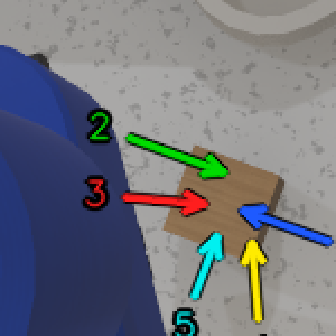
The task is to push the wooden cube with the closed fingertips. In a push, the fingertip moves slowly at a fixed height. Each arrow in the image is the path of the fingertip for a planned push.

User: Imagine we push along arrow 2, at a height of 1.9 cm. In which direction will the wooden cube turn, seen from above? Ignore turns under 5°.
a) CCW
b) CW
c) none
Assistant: b
